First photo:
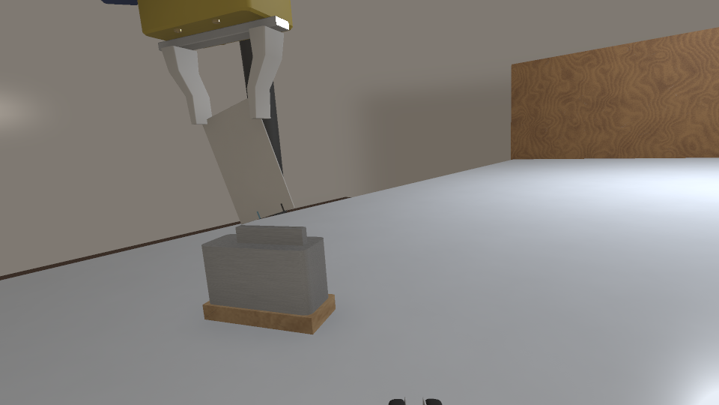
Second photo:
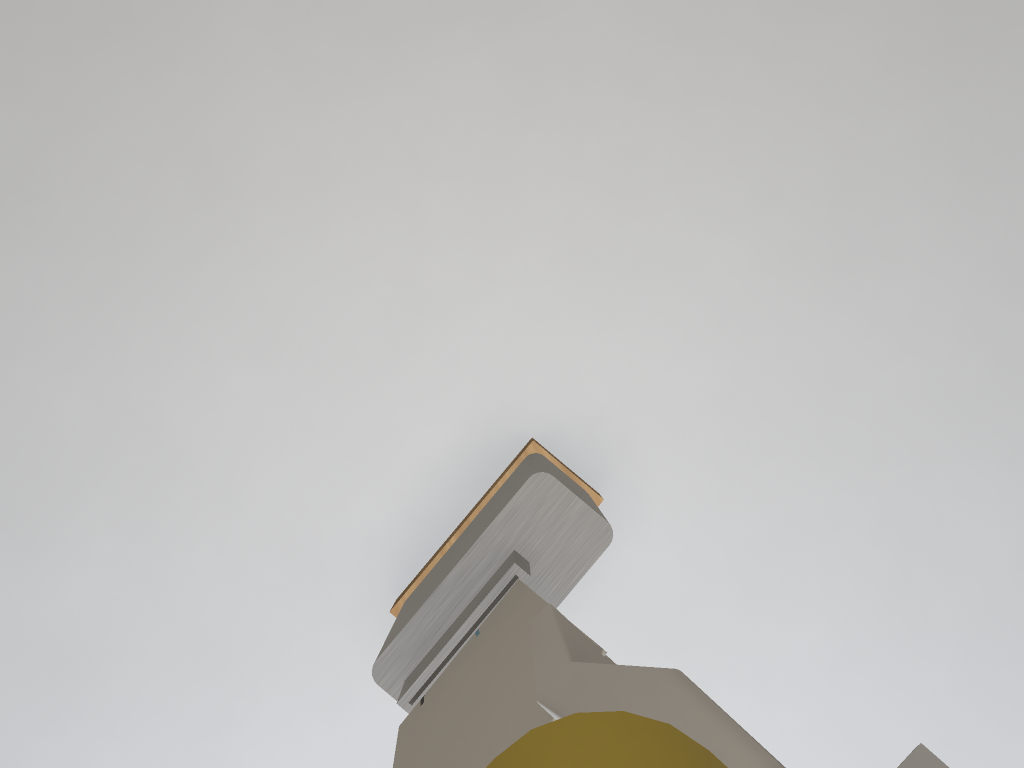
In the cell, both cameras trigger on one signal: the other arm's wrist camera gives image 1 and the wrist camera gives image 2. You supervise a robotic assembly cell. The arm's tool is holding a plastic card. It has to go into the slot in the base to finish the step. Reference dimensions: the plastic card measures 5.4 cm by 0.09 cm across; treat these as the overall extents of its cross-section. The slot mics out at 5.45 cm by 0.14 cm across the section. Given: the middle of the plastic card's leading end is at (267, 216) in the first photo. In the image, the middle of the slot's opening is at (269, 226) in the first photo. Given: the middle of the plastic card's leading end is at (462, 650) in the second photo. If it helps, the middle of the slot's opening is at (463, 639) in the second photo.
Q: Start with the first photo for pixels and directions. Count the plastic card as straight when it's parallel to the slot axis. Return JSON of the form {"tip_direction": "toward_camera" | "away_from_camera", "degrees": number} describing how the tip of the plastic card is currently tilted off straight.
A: {"tip_direction": "toward_camera", "degrees": 7.7}
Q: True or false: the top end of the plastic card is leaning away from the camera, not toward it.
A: True
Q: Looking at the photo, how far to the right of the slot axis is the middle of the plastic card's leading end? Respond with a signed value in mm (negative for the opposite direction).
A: -1.1
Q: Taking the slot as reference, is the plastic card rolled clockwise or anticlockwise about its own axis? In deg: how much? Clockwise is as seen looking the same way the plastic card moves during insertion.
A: Clockwise, 2.8°
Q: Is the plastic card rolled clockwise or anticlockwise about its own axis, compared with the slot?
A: Clockwise
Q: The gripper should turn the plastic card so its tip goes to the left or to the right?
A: So the tip goes to the left.
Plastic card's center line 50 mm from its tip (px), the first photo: (243, 155)
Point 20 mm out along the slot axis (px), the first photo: (266, 201)
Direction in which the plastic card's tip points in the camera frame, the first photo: [0.33, 0.94, 0.10]
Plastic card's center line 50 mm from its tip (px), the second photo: (475, 711)
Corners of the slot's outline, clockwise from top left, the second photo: (513, 576), (517, 579), (413, 703), (410, 700)
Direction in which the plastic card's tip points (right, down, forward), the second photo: [-0.15, 0.23, 0.96]
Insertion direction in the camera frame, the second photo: [0.00, 0.00, 1.00]
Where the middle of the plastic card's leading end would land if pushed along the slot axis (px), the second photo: (465, 636)
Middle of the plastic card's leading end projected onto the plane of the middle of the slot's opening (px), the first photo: (268, 227)
